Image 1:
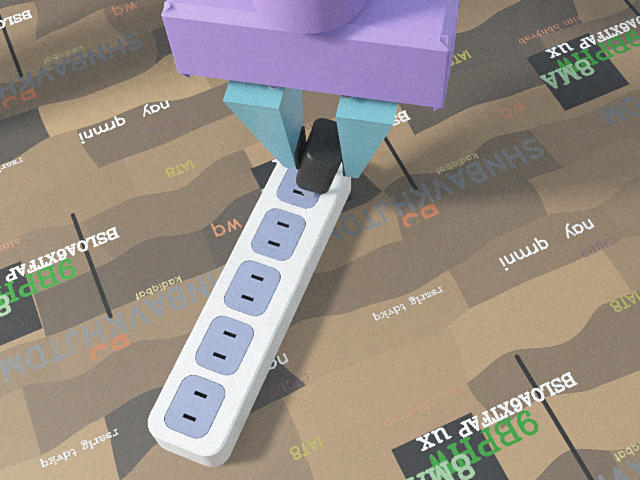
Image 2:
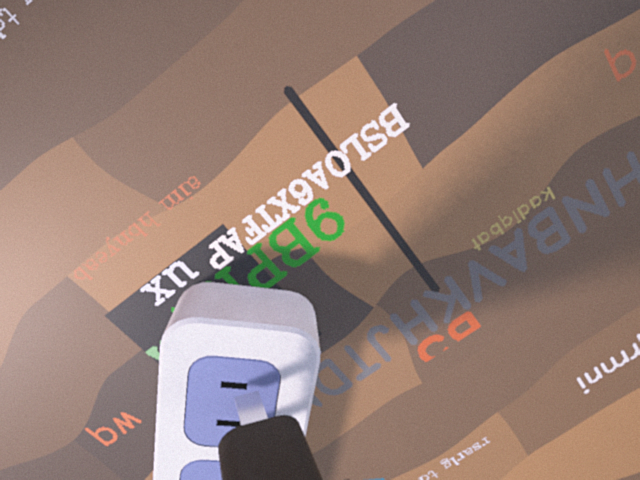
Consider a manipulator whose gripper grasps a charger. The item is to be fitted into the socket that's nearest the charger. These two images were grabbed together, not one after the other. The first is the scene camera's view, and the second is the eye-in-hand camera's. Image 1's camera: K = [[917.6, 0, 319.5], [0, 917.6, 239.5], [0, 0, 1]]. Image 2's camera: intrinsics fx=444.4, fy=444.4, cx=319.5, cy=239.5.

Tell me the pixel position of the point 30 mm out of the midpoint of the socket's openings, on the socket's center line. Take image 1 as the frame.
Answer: (299, 153)
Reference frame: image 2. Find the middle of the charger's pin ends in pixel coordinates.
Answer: (248, 413)
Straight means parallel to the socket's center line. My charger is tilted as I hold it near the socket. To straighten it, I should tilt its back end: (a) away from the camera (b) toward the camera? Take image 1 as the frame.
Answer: a
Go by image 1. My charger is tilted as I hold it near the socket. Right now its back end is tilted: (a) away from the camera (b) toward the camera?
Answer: b
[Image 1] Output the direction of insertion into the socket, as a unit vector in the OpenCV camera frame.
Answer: [0.05, 0.48, 0.87]
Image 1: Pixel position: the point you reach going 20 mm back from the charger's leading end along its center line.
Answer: (317, 167)
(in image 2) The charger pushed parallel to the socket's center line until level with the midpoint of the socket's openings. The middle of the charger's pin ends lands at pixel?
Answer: (248, 408)
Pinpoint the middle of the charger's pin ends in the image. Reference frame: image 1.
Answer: (310, 184)
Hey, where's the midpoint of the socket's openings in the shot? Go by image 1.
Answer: (303, 183)
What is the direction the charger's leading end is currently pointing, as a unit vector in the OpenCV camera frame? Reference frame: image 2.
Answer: [-0.34, -0.36, 0.87]
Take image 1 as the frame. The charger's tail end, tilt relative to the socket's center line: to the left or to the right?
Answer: Right
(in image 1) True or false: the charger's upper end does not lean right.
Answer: false
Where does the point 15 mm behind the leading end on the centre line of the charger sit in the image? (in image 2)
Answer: (260, 458)
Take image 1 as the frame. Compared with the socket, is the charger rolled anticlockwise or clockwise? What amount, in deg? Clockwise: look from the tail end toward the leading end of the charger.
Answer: Anticlockwise, 10.4 degrees
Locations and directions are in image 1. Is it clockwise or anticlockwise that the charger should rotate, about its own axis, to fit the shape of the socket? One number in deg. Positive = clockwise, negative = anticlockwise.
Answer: 10.4
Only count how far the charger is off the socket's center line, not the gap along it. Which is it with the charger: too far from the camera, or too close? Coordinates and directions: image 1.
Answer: Too close to the camera, 2.8 mm.
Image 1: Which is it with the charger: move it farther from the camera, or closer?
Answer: Move it farther from the camera, 2.8 mm.
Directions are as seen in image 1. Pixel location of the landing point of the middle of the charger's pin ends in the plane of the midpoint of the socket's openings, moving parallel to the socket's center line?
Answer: (310, 186)
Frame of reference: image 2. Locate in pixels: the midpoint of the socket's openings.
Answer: (231, 404)
